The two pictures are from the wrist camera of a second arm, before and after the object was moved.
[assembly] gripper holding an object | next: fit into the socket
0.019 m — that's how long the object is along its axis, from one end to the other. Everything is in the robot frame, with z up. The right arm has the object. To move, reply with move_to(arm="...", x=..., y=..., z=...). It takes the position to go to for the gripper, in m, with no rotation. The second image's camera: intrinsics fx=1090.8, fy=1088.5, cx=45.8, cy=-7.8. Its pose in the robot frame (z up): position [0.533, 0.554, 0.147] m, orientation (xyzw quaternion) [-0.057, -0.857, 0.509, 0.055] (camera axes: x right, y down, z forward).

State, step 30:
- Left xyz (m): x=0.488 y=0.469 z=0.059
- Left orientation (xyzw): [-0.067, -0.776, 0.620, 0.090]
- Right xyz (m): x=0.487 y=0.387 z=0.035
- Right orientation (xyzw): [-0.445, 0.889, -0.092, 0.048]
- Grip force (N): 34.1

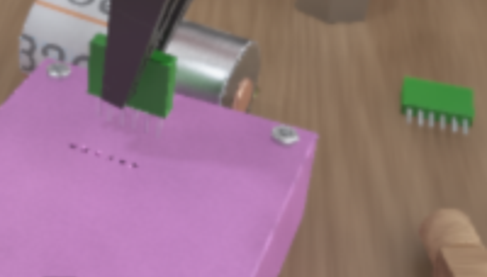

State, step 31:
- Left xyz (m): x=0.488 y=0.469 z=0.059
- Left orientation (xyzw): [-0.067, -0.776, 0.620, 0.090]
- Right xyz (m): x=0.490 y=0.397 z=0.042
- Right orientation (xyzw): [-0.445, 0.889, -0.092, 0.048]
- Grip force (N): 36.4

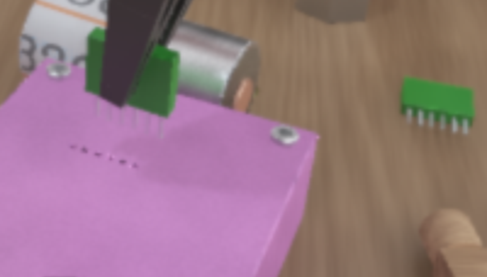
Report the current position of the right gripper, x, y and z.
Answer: x=0.490 y=0.397 z=0.042

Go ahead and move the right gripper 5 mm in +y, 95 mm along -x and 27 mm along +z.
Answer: move_to(arm="right", x=0.395, y=0.402, z=0.069)

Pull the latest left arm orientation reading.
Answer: [-0.067, -0.776, 0.620, 0.090]
